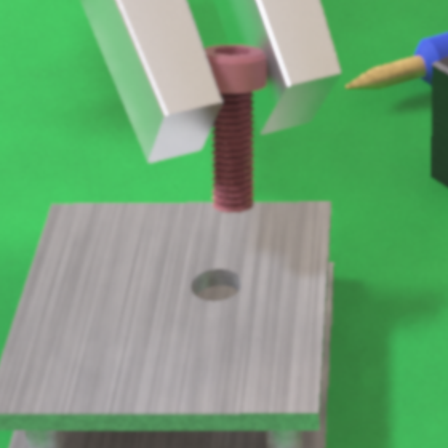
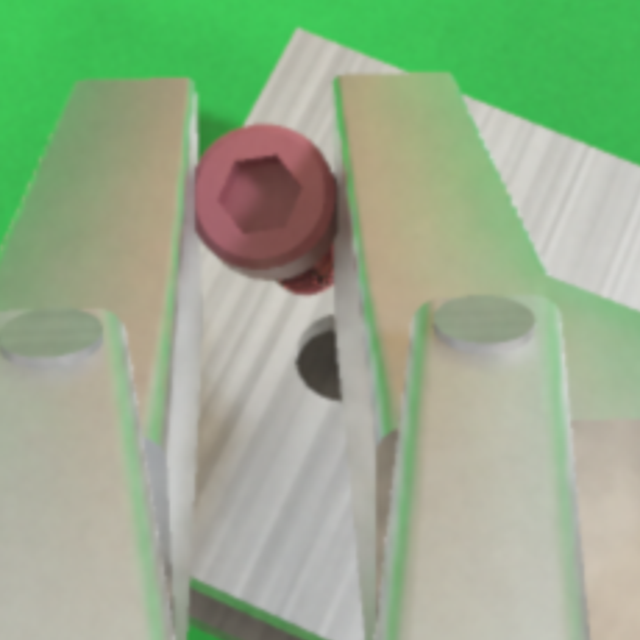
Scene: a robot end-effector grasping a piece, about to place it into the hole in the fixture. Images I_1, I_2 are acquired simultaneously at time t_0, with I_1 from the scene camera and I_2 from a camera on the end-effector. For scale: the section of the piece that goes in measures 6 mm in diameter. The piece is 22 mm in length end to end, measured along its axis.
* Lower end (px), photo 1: (233, 206)

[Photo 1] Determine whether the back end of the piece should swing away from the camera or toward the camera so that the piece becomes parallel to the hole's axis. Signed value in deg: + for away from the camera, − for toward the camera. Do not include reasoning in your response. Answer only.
-17
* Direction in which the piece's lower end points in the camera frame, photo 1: [-0.03, 0.93, 0.38]
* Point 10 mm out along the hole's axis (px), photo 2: (347, 307)
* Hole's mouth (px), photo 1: (216, 284)
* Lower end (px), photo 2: (307, 257)

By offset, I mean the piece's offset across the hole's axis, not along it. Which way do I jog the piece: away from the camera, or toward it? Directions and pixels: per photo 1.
away
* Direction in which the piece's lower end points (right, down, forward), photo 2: [0.09, 0.28, 0.95]

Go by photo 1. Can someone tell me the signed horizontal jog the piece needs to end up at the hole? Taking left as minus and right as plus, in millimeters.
-3.6 mm

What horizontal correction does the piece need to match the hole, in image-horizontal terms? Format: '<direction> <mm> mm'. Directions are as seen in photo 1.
left 3.6 mm

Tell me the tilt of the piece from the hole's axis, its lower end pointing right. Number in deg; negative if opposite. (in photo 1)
-5
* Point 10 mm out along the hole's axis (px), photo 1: (210, 231)
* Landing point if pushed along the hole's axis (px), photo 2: (301, 334)
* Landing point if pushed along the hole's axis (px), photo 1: (241, 286)
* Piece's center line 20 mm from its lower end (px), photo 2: (265, 201)
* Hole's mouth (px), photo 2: (341, 356)
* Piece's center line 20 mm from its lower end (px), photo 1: (232, 66)
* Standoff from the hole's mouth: 14.7 mm
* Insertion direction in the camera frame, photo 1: [0.03, 0.77, 0.63]
